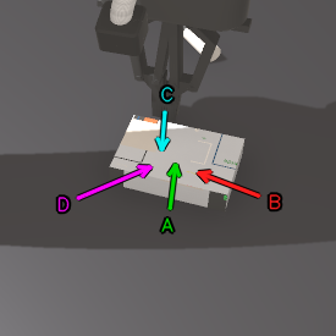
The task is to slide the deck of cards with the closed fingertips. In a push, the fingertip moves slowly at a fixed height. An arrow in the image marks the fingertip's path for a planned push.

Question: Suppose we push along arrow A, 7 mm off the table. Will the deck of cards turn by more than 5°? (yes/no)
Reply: no
